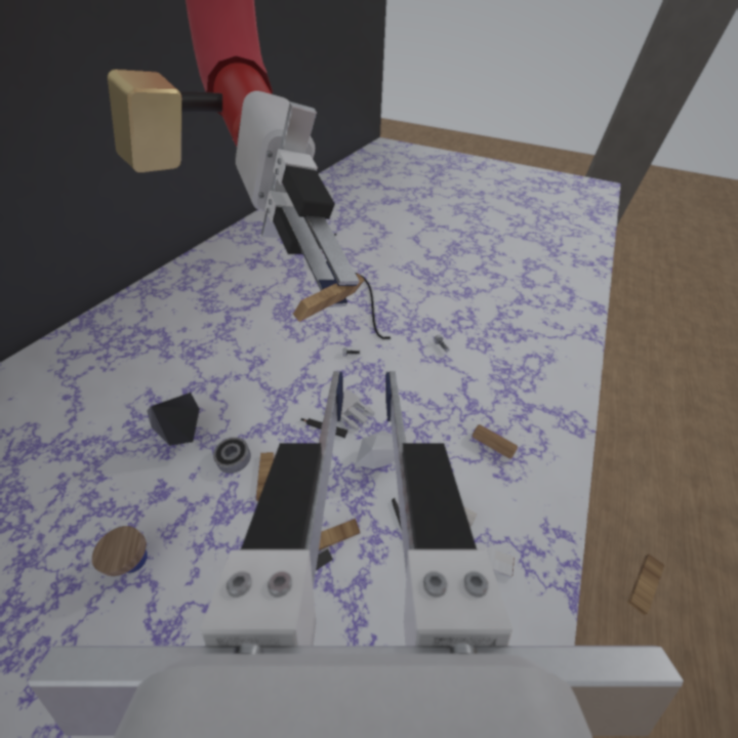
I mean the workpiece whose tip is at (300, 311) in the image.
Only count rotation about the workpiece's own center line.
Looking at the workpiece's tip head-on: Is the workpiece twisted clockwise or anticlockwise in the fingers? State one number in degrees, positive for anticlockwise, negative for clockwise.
-7.6
